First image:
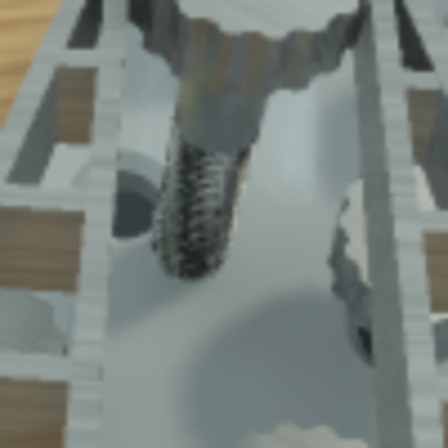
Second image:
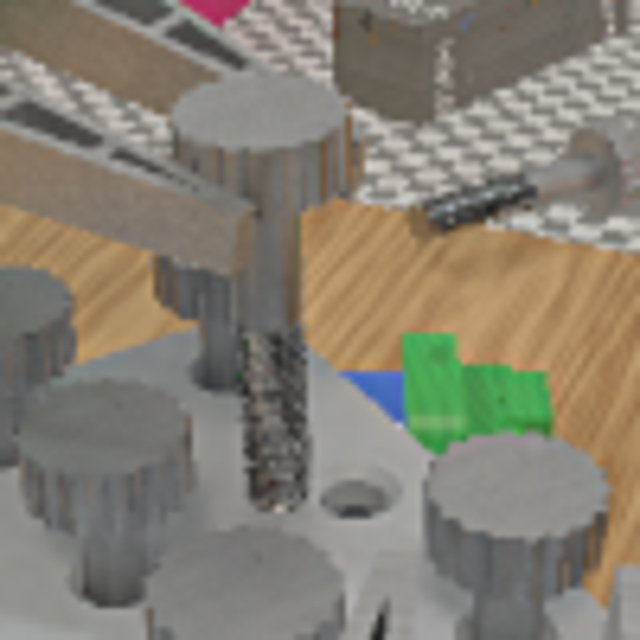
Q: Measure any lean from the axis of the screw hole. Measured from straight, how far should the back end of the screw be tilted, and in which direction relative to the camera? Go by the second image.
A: 2°, away from the camera
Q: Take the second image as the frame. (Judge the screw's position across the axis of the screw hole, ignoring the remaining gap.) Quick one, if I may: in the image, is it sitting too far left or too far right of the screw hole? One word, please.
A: left
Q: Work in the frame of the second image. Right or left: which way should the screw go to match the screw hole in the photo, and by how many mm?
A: Right, 11.4 mm
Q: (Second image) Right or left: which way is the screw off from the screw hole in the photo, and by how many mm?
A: Left, 11.4 mm
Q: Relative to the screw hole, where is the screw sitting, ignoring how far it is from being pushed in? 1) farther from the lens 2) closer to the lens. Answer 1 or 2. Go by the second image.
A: 2
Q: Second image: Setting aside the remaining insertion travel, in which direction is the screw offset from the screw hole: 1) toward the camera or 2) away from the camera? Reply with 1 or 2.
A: 1
